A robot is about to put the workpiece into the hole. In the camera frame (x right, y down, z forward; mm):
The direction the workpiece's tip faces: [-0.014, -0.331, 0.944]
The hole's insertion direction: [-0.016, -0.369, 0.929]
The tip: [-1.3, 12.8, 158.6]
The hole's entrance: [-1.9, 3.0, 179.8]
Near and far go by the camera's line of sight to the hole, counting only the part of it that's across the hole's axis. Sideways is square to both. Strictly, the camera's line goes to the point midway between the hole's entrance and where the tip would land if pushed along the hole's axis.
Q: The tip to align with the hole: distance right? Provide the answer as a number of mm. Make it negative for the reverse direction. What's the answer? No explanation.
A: -0.3
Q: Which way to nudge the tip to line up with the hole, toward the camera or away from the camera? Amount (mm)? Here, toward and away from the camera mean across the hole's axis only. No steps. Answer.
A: Toward, 1.3 mm
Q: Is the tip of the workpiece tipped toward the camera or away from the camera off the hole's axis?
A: Away
